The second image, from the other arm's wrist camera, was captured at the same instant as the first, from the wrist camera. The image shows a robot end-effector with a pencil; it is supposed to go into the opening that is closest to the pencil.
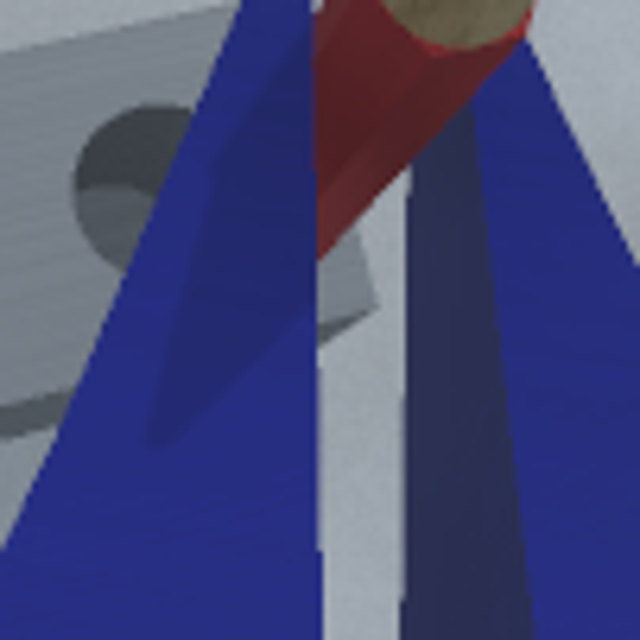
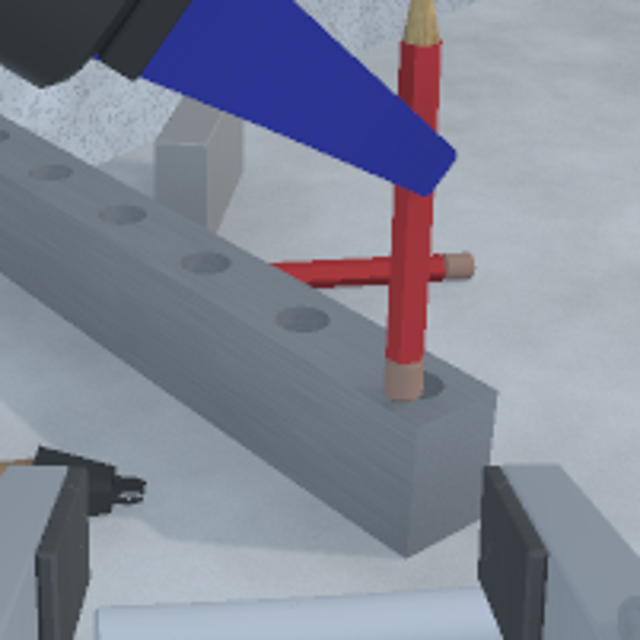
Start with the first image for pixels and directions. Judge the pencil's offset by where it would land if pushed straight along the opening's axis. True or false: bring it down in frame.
False
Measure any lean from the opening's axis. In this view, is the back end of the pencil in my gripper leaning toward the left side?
Yes
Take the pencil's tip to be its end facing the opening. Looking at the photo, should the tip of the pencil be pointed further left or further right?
It should be pointed further left.
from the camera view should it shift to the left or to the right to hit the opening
to the left
